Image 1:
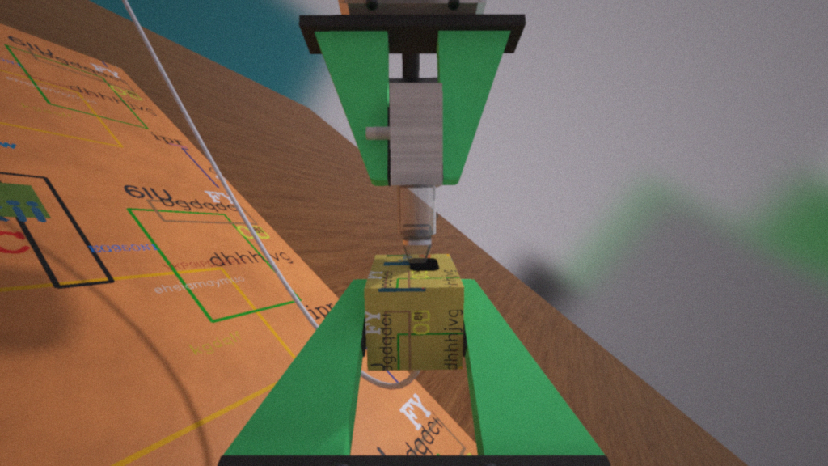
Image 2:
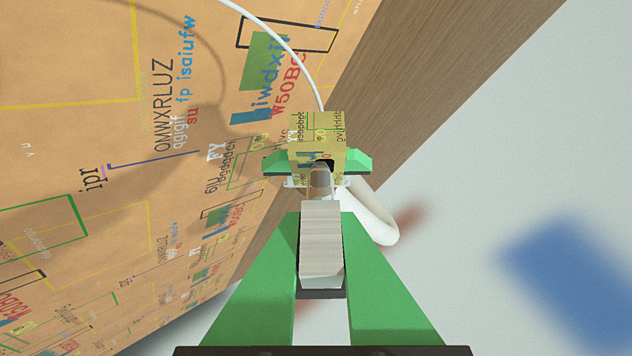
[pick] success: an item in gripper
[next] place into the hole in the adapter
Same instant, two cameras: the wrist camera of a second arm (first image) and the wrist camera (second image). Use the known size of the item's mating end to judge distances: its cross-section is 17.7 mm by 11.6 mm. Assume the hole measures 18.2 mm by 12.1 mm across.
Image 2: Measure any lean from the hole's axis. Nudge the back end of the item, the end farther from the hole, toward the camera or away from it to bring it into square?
Away from it
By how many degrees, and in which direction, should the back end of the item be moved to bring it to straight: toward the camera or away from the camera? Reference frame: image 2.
7°, away from the camera
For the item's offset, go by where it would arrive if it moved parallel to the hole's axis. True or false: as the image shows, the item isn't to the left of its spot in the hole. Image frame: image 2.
False
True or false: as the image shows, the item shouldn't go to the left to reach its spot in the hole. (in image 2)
True
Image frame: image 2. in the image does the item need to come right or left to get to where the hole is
right
